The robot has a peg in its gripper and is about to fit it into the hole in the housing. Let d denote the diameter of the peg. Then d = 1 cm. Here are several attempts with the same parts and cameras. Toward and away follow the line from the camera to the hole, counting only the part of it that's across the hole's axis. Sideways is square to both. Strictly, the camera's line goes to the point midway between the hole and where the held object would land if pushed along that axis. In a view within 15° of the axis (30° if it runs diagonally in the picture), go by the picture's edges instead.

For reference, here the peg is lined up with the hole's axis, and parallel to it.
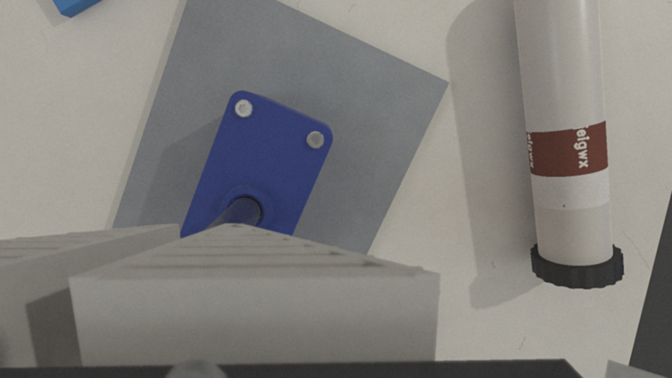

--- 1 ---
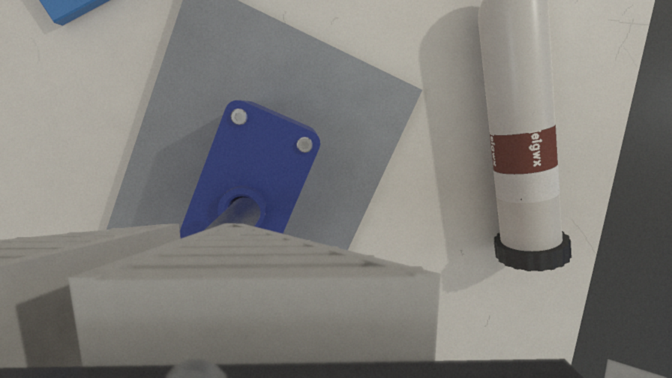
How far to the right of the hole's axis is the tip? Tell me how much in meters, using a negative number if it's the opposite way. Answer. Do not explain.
+0.001

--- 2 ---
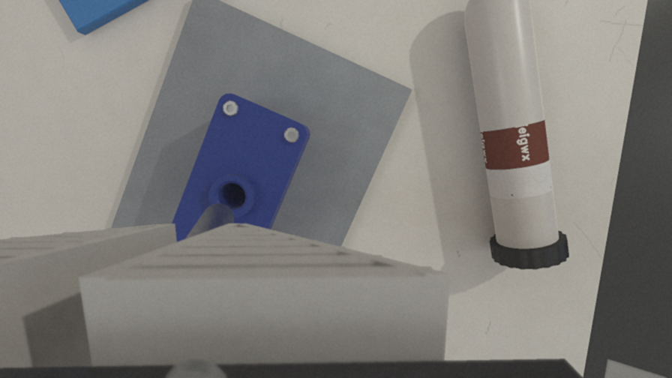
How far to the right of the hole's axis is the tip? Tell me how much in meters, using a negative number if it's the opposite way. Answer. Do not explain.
+0.001
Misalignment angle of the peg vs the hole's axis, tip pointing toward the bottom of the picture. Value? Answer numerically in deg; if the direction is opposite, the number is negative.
0

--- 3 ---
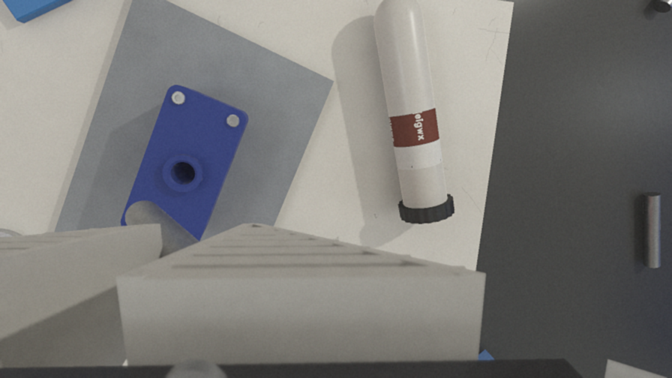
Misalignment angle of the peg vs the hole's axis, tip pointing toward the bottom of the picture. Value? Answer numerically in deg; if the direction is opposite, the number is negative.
-1

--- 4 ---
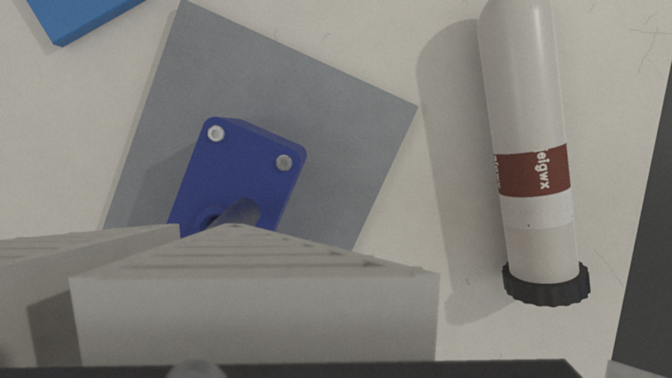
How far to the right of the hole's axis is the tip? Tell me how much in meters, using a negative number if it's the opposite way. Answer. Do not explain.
+0.011
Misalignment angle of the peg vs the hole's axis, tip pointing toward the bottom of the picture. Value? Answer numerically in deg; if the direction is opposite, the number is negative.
-2

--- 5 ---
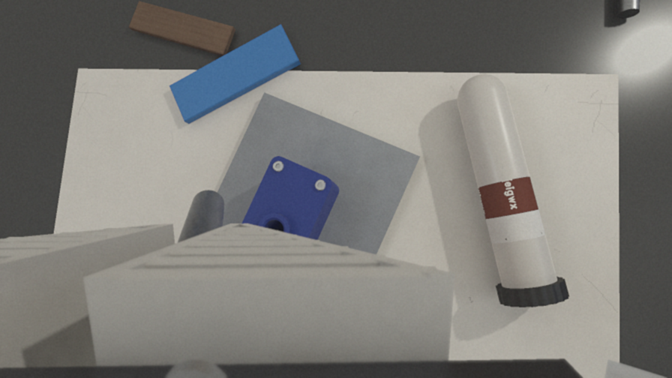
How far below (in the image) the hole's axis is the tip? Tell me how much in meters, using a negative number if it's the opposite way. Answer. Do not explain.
-0.008
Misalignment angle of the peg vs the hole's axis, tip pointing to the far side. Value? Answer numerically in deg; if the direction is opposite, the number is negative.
+25

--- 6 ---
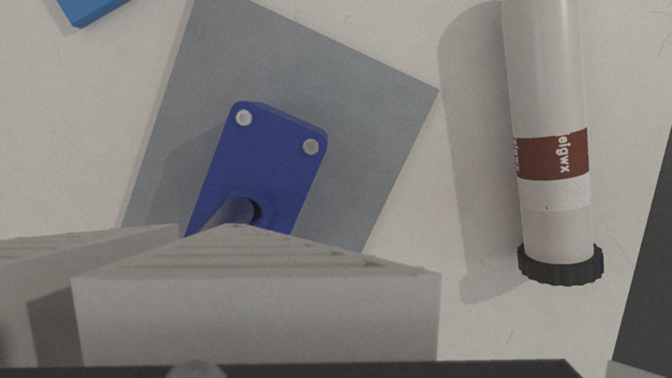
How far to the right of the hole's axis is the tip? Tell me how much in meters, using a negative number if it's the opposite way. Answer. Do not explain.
0.000
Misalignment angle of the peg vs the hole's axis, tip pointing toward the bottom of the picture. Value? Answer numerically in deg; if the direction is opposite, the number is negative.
0

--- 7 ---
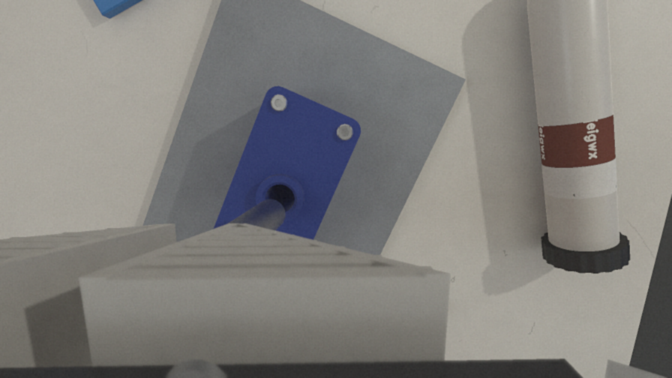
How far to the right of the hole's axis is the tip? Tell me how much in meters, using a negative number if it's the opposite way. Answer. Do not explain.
0.000
